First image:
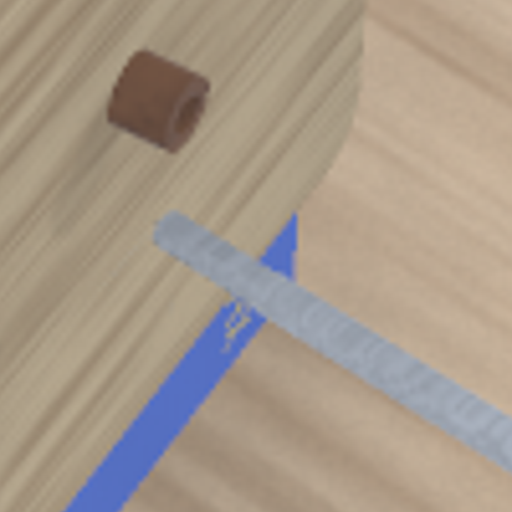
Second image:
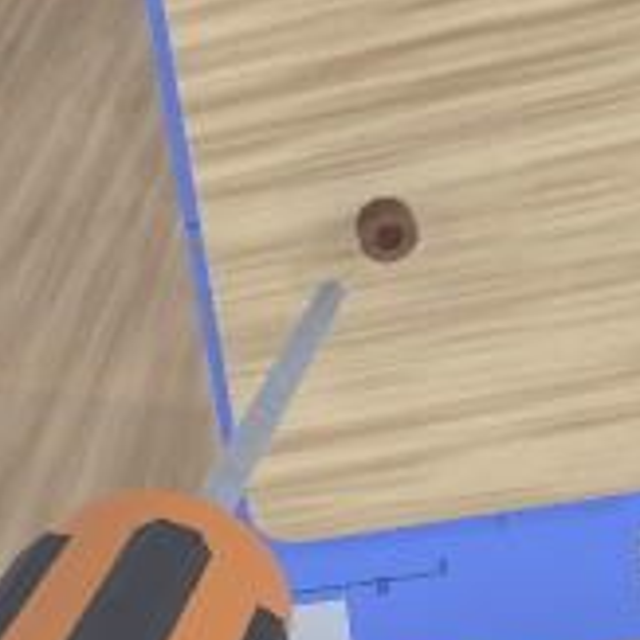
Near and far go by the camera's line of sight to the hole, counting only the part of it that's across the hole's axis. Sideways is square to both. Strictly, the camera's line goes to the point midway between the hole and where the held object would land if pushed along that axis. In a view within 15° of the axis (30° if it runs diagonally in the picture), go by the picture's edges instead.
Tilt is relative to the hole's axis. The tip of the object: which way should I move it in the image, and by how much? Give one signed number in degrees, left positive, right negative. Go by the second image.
12°

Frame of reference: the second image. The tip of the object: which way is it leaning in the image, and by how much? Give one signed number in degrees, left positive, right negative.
-12°

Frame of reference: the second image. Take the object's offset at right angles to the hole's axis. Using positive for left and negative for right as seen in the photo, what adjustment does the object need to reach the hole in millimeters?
-7 mm

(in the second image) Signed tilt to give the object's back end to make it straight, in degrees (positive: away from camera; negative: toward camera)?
+11°

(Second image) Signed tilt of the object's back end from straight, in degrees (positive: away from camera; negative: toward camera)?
-11°

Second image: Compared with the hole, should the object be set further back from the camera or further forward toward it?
Further forward

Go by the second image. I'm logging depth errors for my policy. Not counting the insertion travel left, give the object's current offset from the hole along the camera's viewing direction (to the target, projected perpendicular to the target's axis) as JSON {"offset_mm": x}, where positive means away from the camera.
{"offset_mm": 3}
